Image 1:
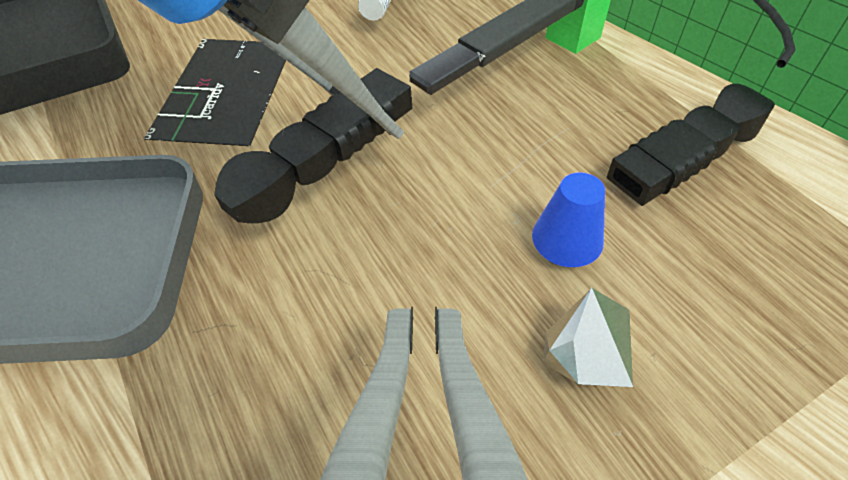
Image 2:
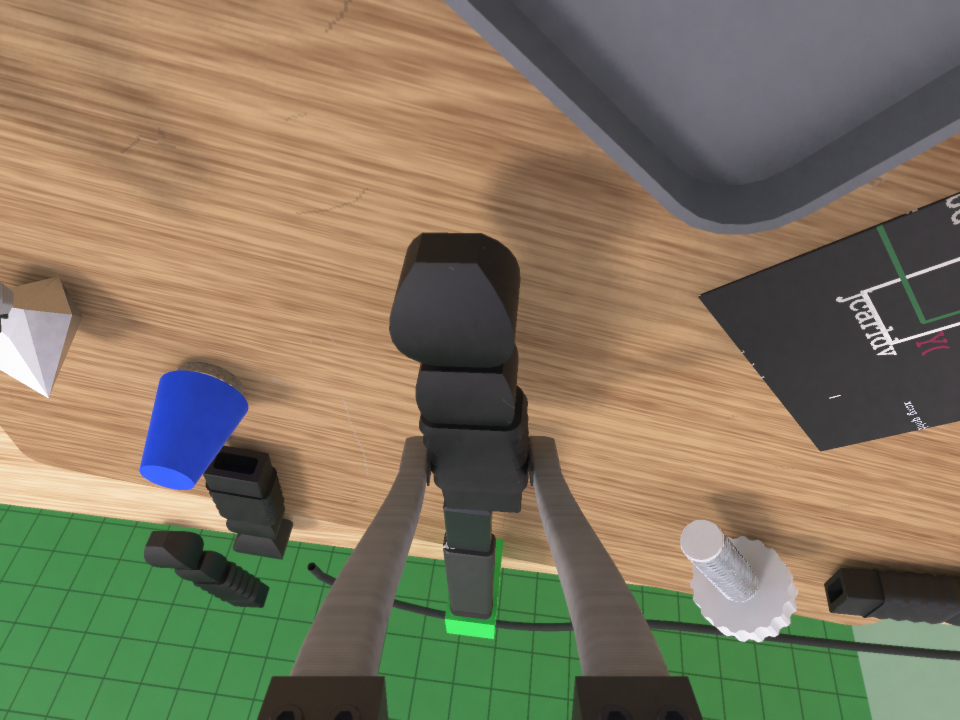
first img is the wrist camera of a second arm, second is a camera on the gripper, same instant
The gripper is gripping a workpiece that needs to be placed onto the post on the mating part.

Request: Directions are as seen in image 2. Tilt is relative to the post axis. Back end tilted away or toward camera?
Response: away
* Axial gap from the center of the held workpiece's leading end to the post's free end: 9.4 mm
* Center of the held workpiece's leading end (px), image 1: (394, 88)
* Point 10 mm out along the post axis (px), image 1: (401, 94)
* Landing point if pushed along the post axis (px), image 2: (484, 503)
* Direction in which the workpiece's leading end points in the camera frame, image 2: [0.08, 0.62, 0.78]
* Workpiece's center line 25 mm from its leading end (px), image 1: (354, 117)
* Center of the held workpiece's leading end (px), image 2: (485, 490)
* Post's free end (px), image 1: (418, 84)
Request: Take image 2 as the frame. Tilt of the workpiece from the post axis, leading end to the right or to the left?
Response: Right
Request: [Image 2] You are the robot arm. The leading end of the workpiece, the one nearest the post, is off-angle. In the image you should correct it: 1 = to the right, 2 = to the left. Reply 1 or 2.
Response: 2
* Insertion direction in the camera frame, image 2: [0.00, 0.60, 0.80]
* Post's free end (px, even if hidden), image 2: (468, 501)
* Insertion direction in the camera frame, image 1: [0.73, -0.55, 0.41]
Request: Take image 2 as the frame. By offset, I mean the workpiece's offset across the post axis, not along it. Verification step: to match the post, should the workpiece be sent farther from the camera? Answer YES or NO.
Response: YES
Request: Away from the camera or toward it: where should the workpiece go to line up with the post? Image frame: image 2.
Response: Away from it
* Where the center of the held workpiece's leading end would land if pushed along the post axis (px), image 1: (410, 78)
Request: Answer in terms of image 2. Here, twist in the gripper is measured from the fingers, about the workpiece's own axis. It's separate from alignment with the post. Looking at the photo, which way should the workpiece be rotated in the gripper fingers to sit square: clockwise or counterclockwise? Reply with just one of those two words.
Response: counterclockwise
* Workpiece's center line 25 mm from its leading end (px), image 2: (478, 445)
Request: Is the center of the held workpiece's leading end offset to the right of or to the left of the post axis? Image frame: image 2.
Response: Right
